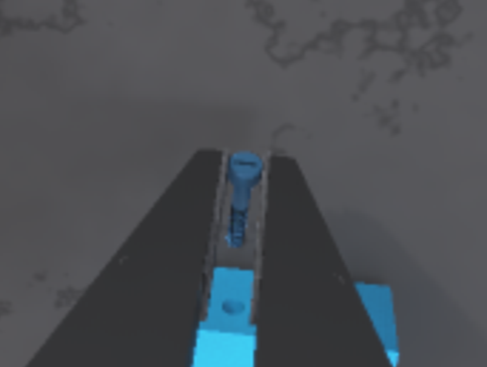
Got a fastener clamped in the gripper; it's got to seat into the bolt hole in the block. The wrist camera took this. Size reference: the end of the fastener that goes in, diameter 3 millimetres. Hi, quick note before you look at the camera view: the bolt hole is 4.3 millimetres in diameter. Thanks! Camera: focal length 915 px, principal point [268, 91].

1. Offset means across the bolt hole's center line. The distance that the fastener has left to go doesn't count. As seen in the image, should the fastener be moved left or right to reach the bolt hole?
Right
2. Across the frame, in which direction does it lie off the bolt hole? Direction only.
left
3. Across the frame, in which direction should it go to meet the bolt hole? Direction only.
right
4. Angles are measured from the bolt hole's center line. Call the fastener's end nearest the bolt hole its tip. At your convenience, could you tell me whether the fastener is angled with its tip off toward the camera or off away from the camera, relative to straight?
Away
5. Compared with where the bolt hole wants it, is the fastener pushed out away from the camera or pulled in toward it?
Pulled in
